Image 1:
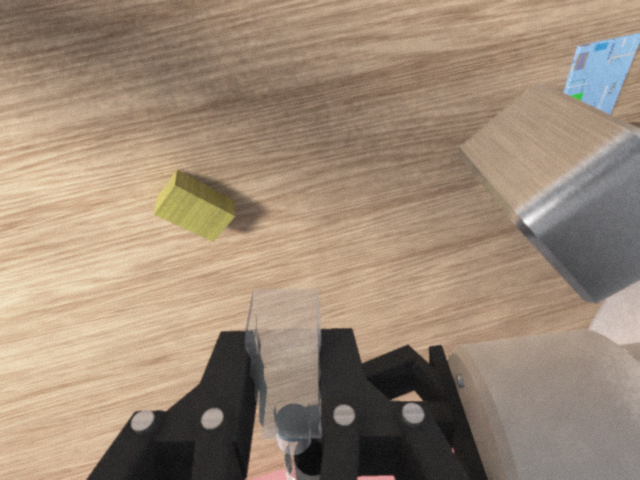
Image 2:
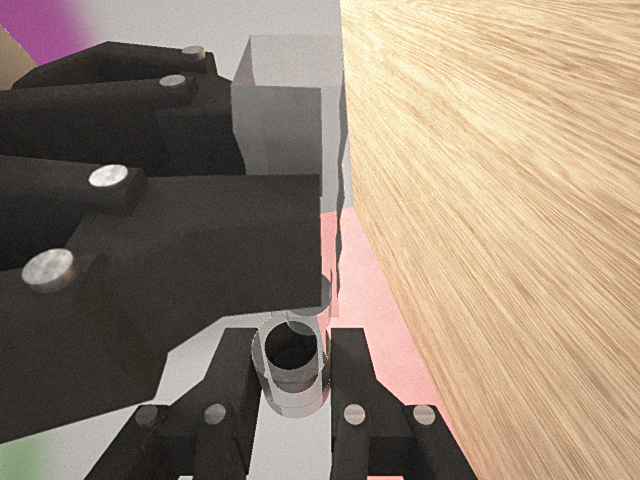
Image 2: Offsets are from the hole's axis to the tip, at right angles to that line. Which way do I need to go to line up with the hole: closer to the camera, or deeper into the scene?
Closer to the camera.

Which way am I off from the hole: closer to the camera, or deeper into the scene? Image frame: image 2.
Deeper into the scene.

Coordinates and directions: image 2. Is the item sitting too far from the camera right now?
Yes

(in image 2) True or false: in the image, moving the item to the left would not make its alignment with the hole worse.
True
